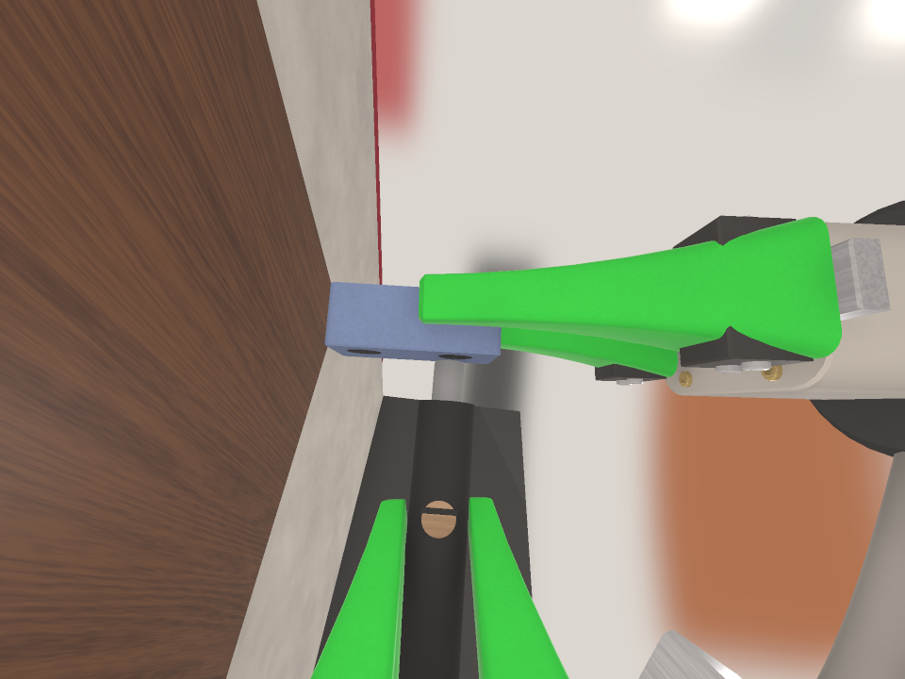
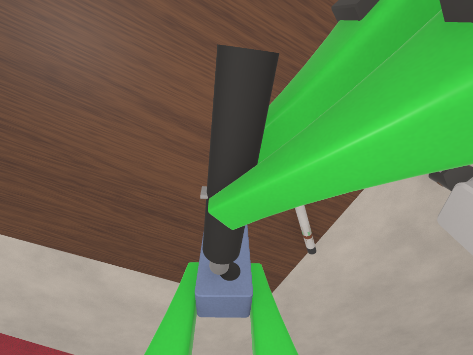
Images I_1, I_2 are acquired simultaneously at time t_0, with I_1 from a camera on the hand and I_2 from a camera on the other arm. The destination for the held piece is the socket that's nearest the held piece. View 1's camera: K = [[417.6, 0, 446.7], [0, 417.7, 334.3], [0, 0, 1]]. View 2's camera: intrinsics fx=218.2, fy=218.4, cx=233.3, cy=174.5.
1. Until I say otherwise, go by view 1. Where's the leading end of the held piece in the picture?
x=449, y=362
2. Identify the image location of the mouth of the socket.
x=455, y=356
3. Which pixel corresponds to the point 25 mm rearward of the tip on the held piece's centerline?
x=442, y=456
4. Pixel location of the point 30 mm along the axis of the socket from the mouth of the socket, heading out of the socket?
x=449, y=473
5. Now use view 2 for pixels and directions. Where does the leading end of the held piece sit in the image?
x=219, y=266
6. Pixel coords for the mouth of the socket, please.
x=229, y=270
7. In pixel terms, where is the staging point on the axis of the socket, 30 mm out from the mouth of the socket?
x=231, y=218
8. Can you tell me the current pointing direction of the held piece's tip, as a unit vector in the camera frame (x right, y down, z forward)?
[-0.12, 0.86, 0.50]
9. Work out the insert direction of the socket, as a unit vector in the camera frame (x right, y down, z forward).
[-0.03, 0.85, 0.52]
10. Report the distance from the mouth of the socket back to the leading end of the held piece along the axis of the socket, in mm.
1.1
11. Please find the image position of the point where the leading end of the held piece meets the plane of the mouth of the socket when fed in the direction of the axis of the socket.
x=219, y=268
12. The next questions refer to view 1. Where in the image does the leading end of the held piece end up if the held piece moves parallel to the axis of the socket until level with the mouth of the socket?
x=449, y=358
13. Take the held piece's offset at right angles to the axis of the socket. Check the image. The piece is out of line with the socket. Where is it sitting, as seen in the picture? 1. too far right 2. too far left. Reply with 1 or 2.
2
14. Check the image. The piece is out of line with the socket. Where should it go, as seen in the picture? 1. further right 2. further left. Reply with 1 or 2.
1
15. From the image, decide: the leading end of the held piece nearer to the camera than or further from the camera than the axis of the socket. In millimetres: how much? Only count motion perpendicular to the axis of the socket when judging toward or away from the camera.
4.6 mm further
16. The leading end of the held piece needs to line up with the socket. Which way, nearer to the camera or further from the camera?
nearer
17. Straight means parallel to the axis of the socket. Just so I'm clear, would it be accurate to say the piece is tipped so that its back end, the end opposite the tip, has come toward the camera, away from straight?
Yes
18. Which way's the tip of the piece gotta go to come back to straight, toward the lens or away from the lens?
Toward
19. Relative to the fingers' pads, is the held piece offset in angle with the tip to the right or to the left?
right
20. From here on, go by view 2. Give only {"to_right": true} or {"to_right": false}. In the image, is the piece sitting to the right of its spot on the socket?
{"to_right": false}
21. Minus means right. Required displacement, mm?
-4.6 mm
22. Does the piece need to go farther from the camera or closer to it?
Closer to the camera, by 1.3 mm.
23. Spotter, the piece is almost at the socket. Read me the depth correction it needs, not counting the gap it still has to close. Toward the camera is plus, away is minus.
+1.3 mm
